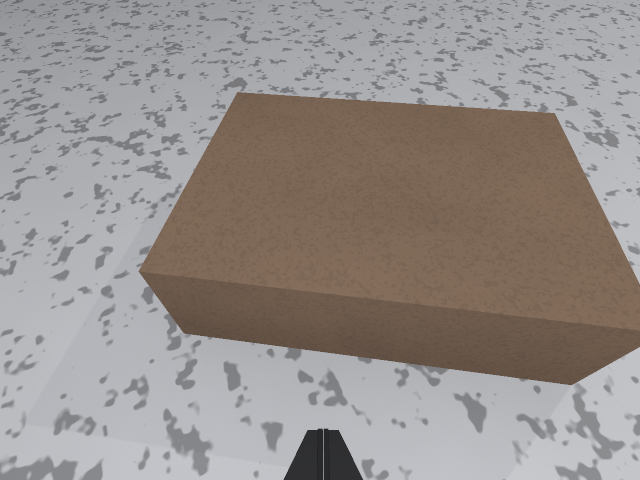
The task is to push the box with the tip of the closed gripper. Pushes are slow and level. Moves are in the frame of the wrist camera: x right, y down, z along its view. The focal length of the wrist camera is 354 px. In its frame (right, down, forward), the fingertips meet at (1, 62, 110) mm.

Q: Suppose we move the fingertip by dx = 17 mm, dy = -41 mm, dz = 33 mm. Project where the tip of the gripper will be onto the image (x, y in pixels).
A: (363, 290)

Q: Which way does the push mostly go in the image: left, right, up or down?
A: up

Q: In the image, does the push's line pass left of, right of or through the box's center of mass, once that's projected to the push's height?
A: Through it

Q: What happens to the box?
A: It slides along with almost no turn.
